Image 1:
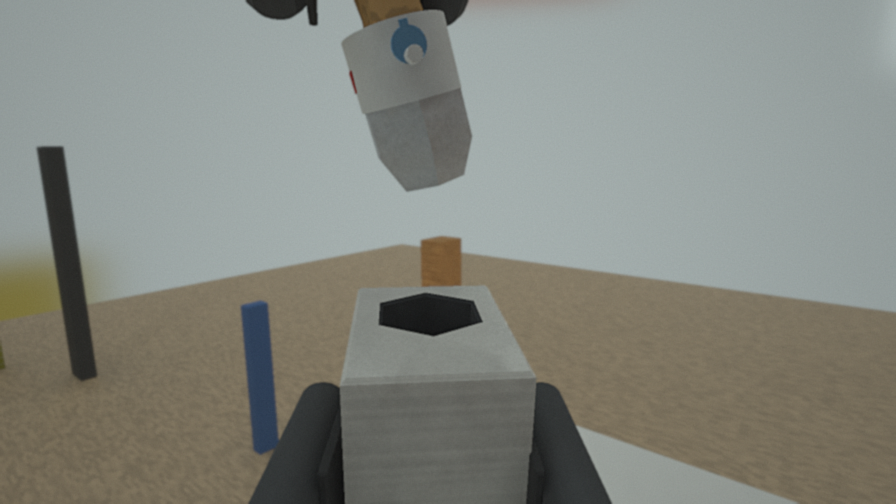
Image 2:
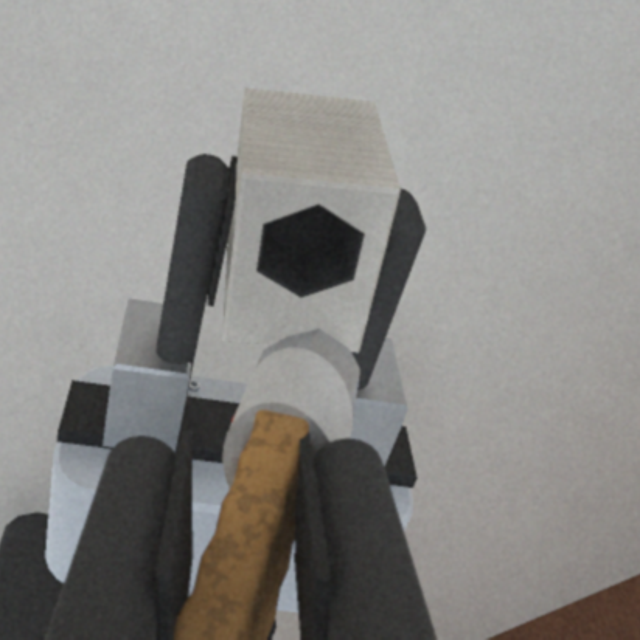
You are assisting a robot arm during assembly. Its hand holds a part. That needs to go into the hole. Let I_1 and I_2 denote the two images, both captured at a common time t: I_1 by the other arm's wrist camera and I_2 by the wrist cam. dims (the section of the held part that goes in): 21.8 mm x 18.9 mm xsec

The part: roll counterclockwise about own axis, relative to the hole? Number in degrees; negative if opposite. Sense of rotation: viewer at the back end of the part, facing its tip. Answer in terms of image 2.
5

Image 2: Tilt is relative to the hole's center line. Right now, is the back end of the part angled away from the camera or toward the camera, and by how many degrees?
Toward the camera, 2 degrees

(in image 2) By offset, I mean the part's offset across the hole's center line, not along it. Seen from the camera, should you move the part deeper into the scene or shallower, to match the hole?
Shallower

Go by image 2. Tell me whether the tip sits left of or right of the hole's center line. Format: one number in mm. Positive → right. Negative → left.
-0.5

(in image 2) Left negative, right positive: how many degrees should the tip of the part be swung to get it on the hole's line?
-16°

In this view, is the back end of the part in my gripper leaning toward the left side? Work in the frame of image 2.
Yes
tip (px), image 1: [432, 181]
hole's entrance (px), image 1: [429, 312]
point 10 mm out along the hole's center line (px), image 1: [429, 271]
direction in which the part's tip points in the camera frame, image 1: [0.25, 0.92, 0.31]
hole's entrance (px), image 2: [309, 252]
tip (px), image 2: [317, 355]
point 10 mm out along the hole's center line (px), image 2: [312, 278]
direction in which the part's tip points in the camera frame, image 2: [0.27, -0.55, 0.79]
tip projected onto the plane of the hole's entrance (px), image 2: [308, 264]
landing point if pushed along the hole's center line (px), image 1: [431, 317]

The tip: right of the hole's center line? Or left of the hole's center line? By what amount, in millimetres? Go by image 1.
0.5 mm right
